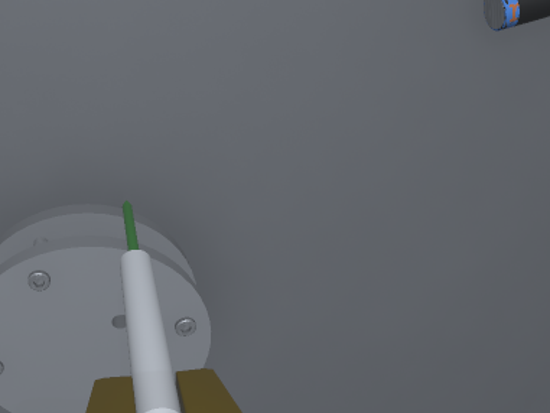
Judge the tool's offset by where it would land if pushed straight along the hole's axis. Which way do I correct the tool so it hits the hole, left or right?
left

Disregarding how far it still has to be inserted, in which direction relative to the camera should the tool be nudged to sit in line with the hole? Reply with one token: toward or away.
away

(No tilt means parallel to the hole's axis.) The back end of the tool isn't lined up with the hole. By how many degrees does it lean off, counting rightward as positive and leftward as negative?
-1.9°

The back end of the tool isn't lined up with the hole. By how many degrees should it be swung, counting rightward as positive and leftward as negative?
+1.9°
